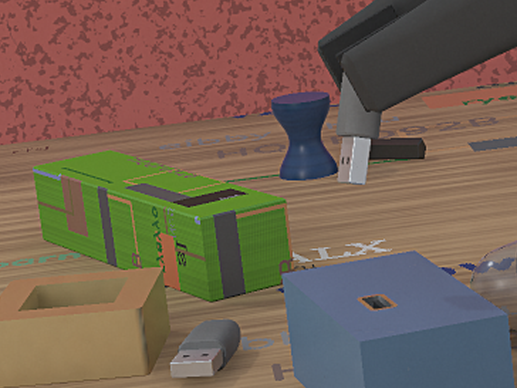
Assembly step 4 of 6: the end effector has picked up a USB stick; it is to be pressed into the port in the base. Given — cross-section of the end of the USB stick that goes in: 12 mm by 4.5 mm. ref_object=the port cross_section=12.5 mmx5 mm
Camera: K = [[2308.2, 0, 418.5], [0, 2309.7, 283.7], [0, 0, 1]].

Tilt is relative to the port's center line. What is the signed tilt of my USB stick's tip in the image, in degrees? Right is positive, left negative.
-13°
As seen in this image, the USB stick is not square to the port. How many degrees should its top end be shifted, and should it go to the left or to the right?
13 degrees, to the left
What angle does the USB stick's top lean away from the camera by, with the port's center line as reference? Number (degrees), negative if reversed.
14
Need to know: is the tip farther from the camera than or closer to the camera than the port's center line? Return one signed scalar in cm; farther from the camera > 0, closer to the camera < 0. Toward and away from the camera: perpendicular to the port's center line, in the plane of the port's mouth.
1.01
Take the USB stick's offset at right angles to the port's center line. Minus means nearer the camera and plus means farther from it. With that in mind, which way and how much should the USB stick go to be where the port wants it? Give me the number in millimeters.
-10.1 mm
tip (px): (351, 183)
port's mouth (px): (377, 302)
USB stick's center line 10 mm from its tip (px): (355, 144)
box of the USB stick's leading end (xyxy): [336, 182, 365, 185]
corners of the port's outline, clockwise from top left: (360, 298), (379, 295), (393, 306), (374, 309)
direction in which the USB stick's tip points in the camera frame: [-0.12, 0.99, 0.02]
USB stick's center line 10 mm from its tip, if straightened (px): (346, 145)
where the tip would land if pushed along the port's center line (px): (363, 293)
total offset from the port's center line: 1.07 cm
